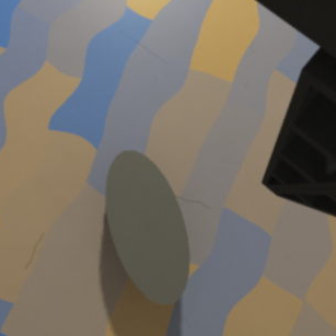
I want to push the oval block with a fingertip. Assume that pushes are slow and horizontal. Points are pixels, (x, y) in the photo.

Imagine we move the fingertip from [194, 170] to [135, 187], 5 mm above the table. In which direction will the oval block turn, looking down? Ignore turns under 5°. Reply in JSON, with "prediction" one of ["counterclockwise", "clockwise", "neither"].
{"prediction": "counterclockwise"}
